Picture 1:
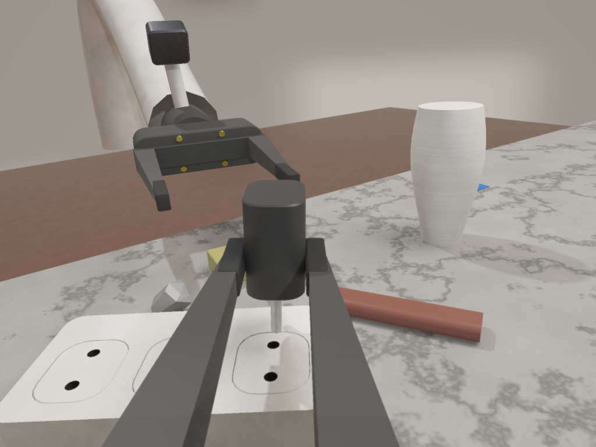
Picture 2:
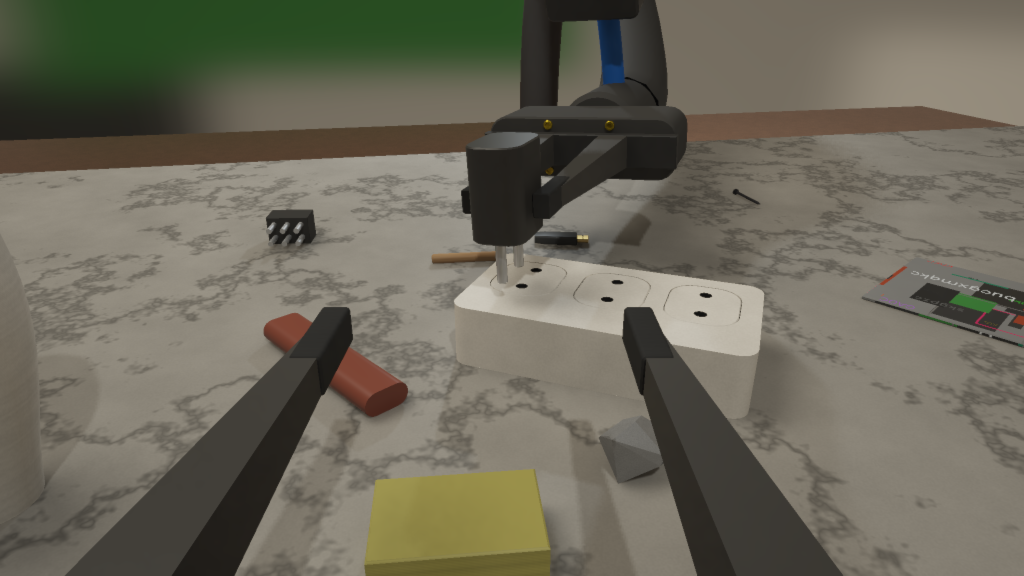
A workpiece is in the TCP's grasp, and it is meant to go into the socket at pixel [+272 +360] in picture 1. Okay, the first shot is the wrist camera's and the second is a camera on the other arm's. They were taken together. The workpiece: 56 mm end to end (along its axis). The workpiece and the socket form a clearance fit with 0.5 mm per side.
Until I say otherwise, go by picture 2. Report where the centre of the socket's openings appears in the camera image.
(529, 277)
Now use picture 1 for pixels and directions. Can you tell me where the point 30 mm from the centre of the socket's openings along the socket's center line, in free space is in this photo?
(265, 294)
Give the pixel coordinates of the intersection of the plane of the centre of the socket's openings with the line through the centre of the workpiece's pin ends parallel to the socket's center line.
(279, 333)
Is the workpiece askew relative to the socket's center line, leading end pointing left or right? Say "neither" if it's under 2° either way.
Left
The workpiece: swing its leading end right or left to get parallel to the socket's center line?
Right
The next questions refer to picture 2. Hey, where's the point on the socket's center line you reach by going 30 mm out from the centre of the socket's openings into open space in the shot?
(529, 213)
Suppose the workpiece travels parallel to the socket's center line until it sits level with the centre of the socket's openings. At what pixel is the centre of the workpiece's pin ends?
(511, 292)
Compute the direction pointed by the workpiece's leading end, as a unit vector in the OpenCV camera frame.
[0.05, 0.92, 0.39]
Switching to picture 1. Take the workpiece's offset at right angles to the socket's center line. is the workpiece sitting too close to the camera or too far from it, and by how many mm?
too far from the camera, 16.7 mm
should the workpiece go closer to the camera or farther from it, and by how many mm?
closer to the camera, 16.7 mm
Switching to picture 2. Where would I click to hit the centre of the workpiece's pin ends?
(511, 274)
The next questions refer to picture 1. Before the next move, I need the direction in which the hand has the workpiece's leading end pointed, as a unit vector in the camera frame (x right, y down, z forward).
[0.00, 0.93, 0.37]
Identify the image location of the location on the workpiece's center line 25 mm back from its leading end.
(276, 265)
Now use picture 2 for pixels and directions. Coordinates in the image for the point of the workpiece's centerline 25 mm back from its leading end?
(507, 217)
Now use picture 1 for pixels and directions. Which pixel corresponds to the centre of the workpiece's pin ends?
(277, 317)
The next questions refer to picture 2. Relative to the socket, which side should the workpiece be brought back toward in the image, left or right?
Right
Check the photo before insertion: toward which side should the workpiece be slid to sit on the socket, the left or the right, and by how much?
The right, 7.8 mm
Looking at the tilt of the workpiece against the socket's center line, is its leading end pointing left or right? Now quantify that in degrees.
Right, 3°
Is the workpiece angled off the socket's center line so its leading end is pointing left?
No
